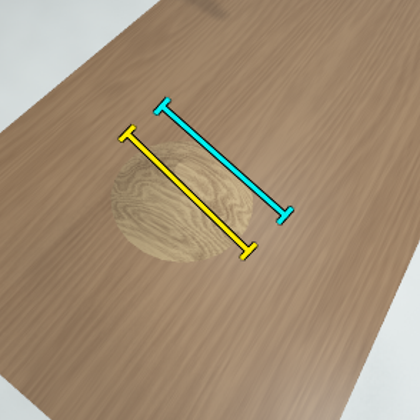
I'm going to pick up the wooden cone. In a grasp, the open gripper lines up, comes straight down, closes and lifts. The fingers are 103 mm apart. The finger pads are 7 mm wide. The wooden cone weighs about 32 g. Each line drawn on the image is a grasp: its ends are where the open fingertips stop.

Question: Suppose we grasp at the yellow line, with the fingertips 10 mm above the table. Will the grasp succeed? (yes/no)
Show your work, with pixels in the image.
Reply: Open fingertips: (127, 133) and (248, 251)
Way in: clear.
The fingers overlap it by 15 mm from their tips.
They meet a corner or a slope.
That's too steep for friction to hold.
Answer: no
